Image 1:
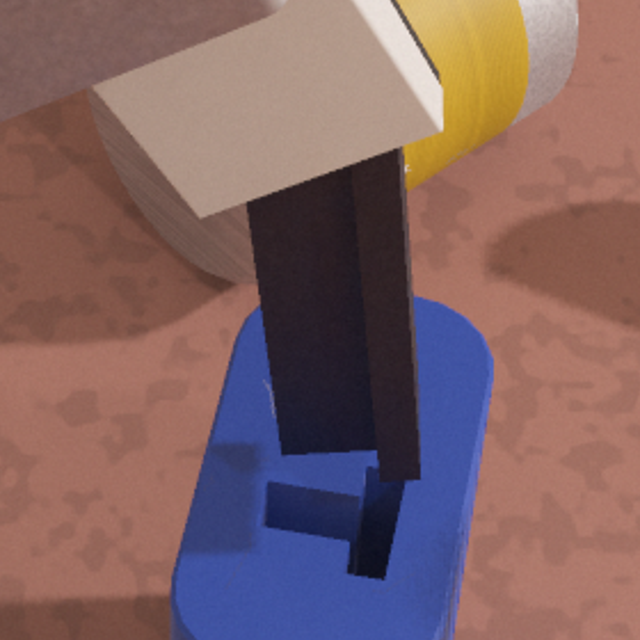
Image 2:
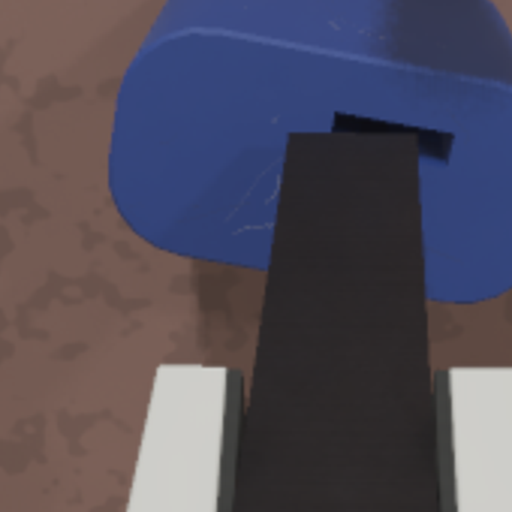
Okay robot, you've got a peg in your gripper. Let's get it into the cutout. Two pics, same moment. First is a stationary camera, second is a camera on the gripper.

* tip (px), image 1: (350, 430)
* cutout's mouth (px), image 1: (328, 514)
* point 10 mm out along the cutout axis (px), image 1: (333, 453)
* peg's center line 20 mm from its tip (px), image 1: (336, 292)
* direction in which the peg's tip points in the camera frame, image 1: [0.12, 0.54, 0.84]
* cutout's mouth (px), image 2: (383, 179)
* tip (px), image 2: (352, 190)
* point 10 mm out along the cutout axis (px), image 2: (385, 208)
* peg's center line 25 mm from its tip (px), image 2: (347, 306)
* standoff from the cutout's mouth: 0.92 cm
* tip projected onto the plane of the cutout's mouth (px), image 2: (351, 164)
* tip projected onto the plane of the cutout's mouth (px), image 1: (346, 486)
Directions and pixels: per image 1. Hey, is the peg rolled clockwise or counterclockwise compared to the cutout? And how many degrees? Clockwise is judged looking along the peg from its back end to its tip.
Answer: 10.4 deg counterclockwise
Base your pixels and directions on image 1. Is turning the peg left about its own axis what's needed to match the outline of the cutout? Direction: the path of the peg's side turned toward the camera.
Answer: yes
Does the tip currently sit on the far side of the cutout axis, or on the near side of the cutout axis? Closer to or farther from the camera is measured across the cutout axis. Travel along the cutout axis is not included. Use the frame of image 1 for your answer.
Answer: far side
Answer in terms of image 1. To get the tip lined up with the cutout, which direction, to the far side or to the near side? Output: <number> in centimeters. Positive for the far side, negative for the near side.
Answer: -0.38
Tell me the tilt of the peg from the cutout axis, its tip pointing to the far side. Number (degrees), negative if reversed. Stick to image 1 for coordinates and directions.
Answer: -0.9
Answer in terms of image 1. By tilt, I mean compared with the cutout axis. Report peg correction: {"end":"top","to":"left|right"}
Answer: {"end":"top","to":"right"}
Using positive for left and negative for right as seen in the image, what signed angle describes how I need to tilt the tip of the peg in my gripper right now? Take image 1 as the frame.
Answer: 6.9°
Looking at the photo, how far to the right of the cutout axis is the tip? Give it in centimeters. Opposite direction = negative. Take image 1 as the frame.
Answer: 0.16
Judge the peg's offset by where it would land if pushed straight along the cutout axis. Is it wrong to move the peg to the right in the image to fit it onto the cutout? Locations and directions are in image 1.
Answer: Yes
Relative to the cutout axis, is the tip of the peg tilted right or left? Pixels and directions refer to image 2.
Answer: right
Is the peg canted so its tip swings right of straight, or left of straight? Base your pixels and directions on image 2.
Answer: Right
